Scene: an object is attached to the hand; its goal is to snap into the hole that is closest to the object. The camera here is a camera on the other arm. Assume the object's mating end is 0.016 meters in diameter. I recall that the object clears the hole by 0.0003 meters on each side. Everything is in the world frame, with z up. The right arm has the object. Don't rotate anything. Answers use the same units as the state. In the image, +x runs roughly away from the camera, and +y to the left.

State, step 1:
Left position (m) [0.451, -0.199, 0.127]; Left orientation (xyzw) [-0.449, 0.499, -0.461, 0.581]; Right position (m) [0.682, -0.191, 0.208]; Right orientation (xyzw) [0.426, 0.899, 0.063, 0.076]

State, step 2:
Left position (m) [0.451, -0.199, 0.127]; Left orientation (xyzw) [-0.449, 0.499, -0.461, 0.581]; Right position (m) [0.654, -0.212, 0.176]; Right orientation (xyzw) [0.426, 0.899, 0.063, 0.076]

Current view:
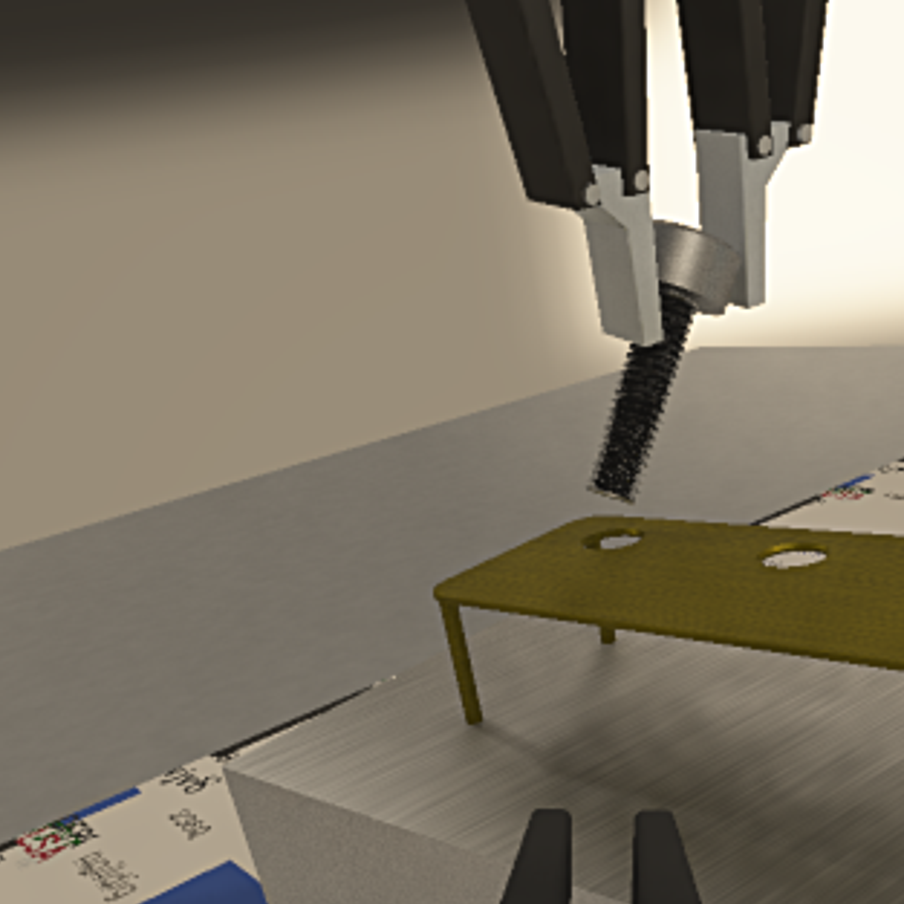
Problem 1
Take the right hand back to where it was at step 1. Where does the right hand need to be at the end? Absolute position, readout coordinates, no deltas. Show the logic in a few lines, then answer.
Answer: Now at [0.654, -0.212, 0.176]
Move by [0.028, 0.021, 0.032]
x: 0.654 + 0.028 = 0.682
y: -0.212 + 0.021 = -0.191
z: 0.176 + 0.032 = 0.208
=> [0.682, -0.191, 0.208]
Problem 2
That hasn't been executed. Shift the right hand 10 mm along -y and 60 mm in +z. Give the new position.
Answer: [0.654, -0.222, 0.236]
